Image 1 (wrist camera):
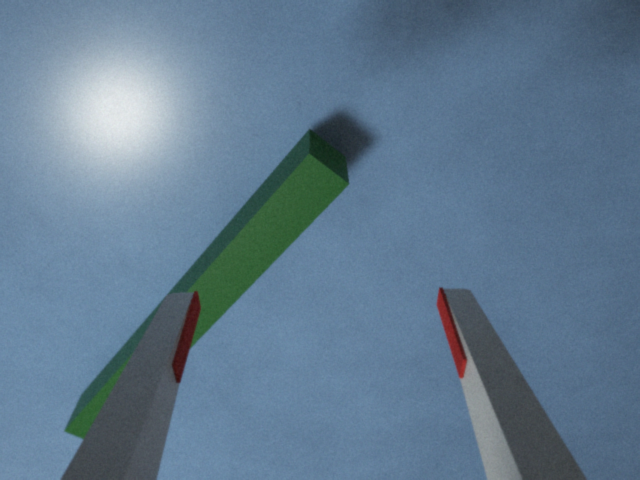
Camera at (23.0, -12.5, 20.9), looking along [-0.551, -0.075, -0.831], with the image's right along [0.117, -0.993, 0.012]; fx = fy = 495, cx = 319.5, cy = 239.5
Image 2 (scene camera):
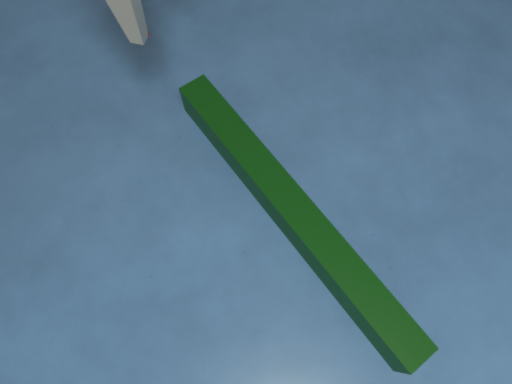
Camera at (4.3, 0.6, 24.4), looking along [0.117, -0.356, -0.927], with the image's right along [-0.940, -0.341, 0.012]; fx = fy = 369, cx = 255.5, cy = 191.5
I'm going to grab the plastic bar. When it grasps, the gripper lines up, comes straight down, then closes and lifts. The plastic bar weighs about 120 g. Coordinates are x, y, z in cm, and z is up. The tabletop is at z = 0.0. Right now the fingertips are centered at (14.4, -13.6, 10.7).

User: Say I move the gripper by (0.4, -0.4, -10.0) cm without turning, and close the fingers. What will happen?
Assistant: It slips out as the fingers close.
